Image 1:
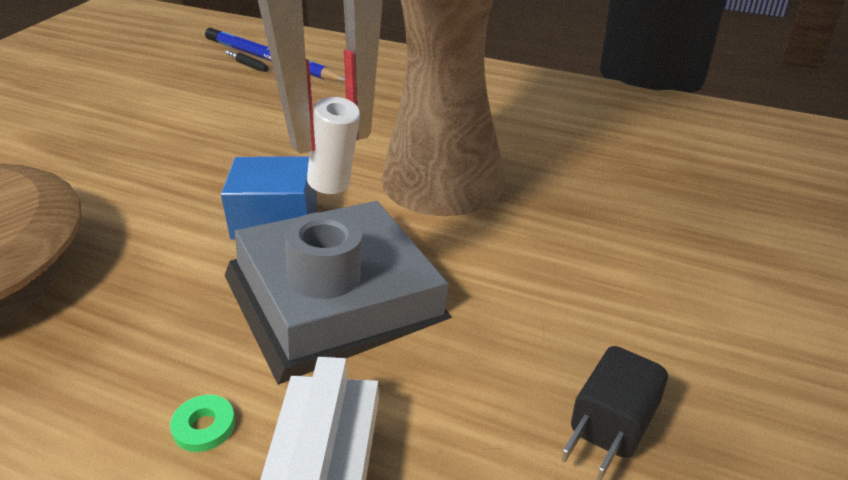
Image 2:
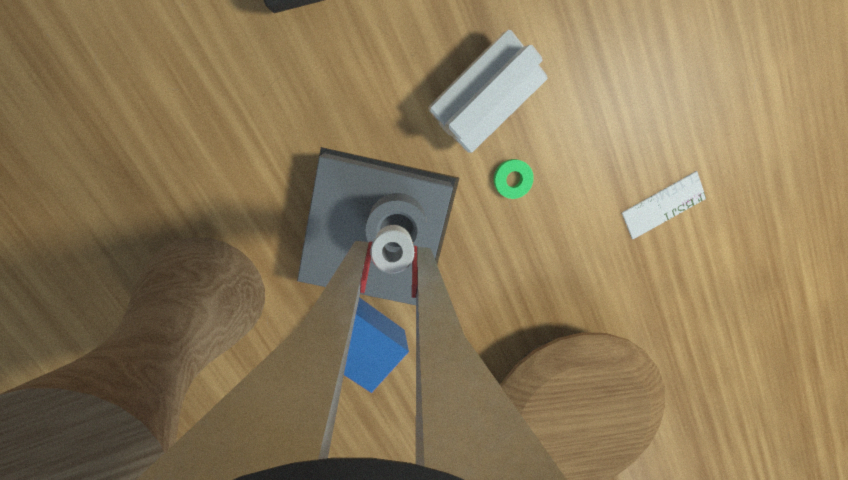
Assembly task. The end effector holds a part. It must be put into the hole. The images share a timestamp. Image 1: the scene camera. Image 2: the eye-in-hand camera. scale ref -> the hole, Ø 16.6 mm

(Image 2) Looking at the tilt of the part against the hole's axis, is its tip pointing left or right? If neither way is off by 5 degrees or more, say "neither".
neither

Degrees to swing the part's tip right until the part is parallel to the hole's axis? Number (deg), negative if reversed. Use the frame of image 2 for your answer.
1

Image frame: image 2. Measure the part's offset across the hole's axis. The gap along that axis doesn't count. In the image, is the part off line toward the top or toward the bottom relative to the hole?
Toward the top

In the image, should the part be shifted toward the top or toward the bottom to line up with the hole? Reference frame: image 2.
Toward the bottom

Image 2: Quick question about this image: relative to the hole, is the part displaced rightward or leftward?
It's displaced leftward.

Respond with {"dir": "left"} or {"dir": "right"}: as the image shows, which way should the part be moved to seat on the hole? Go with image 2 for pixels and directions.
{"dir": "right"}

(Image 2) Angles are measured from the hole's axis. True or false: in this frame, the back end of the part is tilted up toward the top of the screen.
True

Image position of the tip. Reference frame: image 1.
(328, 180)

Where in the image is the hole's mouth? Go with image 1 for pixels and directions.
(323, 233)

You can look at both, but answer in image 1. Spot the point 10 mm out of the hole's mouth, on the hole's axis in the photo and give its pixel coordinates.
(324, 212)

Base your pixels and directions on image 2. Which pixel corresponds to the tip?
(393, 243)

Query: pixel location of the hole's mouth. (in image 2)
(397, 231)

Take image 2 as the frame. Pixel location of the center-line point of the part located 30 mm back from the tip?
(392, 251)

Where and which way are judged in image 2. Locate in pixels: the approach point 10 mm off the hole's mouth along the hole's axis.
(396, 236)

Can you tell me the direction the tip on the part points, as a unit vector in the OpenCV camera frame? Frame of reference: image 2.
[-0.06, -0.09, 0.99]

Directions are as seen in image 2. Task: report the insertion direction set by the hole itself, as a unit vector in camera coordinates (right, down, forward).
[-0.04, -0.27, 0.96]

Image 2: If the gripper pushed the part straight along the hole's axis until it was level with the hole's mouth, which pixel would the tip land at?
(394, 229)

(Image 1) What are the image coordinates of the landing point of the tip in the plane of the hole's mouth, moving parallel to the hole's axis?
(328, 233)

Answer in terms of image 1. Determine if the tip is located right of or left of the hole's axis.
right

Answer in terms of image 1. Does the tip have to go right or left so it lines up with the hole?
left

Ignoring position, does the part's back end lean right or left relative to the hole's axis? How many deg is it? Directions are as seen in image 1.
right, 5 degrees

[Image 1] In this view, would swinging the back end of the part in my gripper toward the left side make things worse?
No
